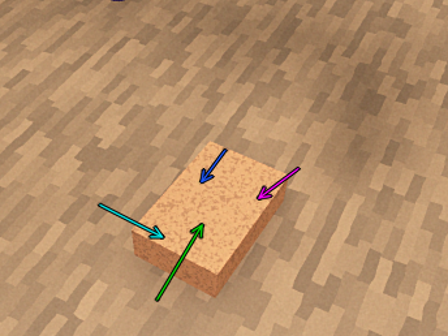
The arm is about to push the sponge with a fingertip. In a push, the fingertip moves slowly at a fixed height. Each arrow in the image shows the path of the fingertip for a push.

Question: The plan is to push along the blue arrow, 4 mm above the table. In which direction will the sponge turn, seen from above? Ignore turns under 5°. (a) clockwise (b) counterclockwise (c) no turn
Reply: b
